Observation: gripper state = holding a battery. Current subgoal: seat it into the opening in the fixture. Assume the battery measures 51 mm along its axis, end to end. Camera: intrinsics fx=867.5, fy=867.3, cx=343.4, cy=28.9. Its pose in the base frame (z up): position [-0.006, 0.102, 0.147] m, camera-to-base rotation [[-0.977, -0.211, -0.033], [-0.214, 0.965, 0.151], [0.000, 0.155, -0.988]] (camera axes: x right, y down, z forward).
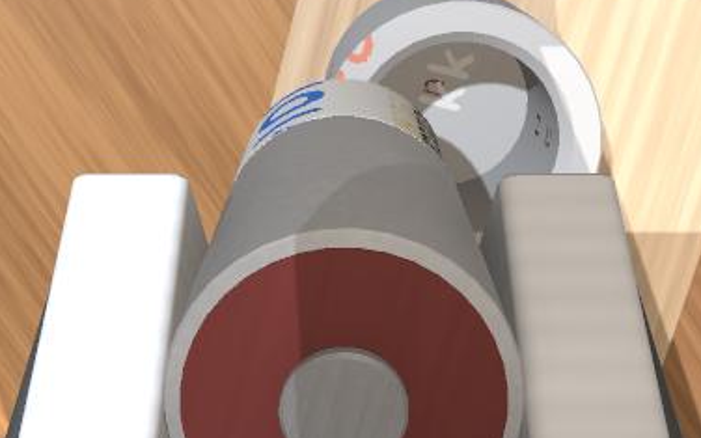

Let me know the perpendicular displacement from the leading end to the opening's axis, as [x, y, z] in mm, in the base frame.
[-14.6, -6.3, 0.0]
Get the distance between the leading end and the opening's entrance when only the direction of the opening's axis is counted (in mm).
5 mm
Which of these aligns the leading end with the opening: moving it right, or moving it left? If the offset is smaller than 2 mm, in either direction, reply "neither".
Right
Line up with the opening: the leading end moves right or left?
Right
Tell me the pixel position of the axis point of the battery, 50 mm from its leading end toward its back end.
[343, 404]
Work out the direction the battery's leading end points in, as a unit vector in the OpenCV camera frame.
[0.00, -0.15, 0.99]
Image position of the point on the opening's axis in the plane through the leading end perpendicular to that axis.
[466, 154]
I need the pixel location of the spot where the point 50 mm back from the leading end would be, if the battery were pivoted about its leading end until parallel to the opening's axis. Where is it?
[343, 404]
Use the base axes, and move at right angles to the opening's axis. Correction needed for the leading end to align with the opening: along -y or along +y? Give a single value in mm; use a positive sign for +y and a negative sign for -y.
-6
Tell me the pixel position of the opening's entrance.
[460, 142]
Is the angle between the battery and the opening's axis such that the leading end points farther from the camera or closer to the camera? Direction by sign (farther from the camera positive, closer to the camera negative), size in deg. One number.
0
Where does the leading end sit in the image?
[343, 177]
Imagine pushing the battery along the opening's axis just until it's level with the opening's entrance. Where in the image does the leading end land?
[343, 165]
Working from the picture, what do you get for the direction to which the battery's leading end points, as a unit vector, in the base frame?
[0.00, 0.00, -1.00]
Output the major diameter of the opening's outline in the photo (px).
202 px
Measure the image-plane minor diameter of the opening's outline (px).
193 px
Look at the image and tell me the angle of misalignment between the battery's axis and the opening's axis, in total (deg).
0°
